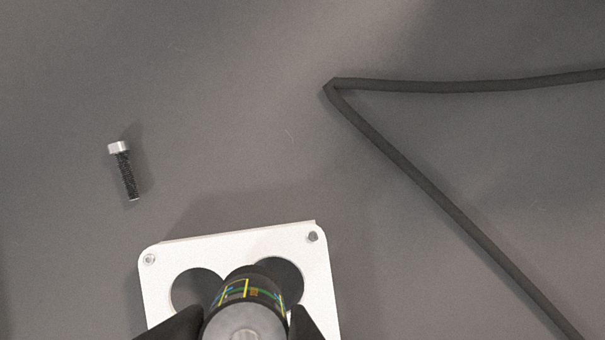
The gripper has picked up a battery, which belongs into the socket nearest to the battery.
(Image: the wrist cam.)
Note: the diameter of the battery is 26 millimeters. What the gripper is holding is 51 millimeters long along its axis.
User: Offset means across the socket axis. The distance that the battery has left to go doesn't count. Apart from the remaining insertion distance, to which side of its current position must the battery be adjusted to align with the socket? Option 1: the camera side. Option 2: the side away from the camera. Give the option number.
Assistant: 1
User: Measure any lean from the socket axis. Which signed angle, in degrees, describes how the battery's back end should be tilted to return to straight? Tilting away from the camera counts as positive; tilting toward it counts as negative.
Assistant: +8°
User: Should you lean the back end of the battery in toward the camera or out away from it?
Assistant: away
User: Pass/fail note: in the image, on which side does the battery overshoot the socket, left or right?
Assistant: Left
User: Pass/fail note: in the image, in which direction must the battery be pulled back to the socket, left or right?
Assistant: Right
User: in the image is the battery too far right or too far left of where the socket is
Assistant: too far left
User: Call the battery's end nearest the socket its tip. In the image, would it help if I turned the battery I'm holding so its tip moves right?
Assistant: Yes
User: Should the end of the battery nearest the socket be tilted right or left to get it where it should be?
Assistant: right
